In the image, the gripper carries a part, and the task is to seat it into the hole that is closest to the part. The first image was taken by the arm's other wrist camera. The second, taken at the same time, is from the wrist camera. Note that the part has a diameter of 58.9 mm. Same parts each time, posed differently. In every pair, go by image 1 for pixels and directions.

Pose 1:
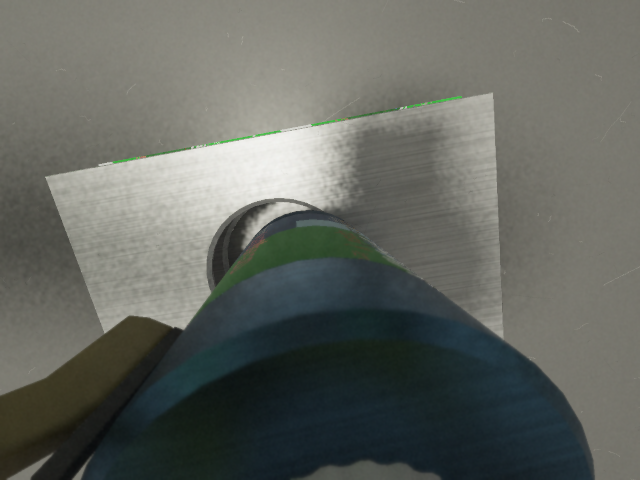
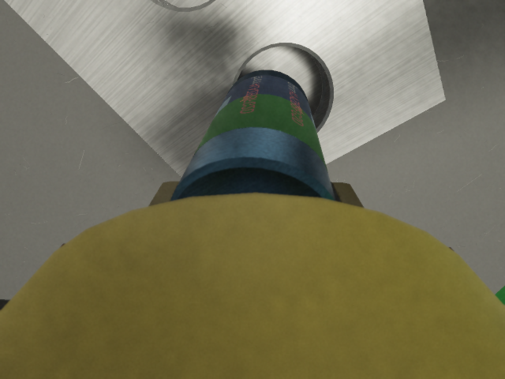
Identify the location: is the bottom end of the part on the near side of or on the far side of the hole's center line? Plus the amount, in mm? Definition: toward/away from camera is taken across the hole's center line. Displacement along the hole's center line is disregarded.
Near side, 5 mm

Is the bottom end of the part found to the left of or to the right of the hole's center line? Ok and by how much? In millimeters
Right, 12 mm
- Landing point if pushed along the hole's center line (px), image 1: (308, 270)

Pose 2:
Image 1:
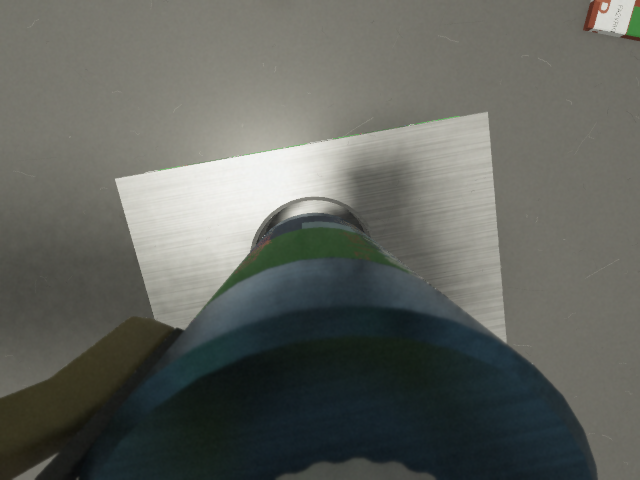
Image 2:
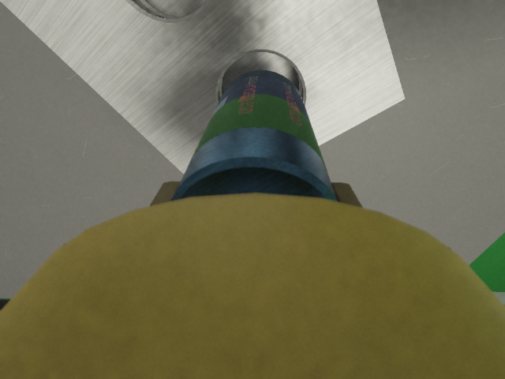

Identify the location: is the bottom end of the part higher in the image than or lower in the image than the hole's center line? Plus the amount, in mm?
0 mm

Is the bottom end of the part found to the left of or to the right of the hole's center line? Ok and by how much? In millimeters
0 mm
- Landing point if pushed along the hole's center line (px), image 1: (315, 261)

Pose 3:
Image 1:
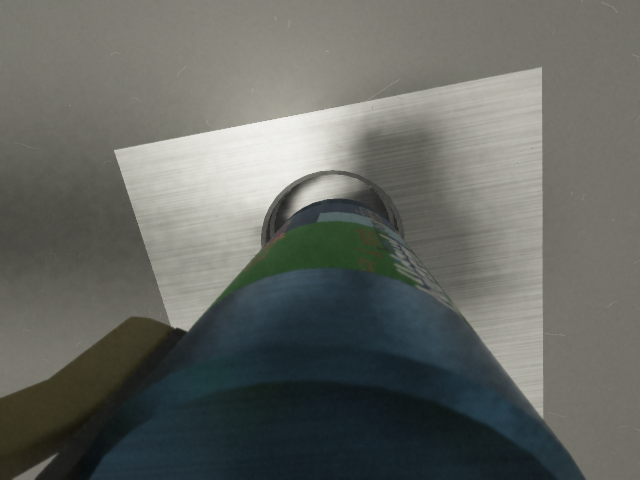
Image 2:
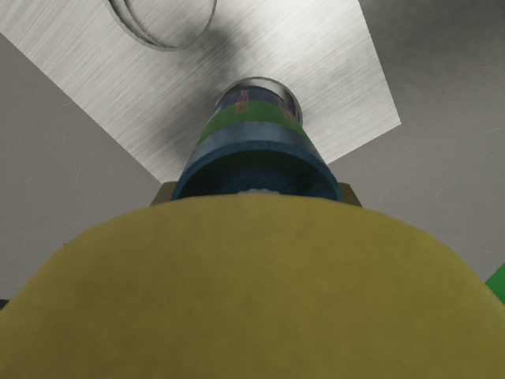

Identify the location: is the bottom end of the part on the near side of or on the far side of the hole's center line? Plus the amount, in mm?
Far side, 5 mm

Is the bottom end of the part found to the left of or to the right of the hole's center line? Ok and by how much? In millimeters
Right, 2 mm
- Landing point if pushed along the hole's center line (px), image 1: (336, 252)
